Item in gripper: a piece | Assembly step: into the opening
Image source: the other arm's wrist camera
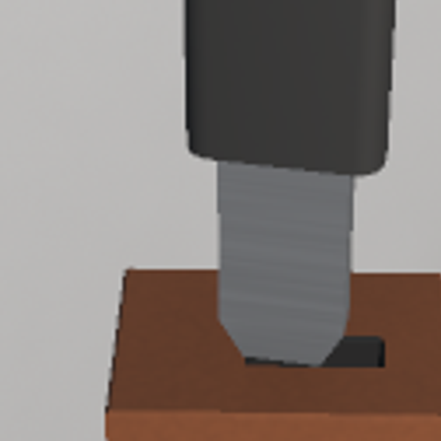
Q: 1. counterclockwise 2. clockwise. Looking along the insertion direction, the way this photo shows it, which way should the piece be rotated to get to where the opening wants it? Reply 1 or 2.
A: 1

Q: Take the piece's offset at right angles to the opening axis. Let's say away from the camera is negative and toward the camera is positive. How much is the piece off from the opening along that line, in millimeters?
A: +2 mm

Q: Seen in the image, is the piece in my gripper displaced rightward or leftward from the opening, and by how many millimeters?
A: Leftward, 2 mm
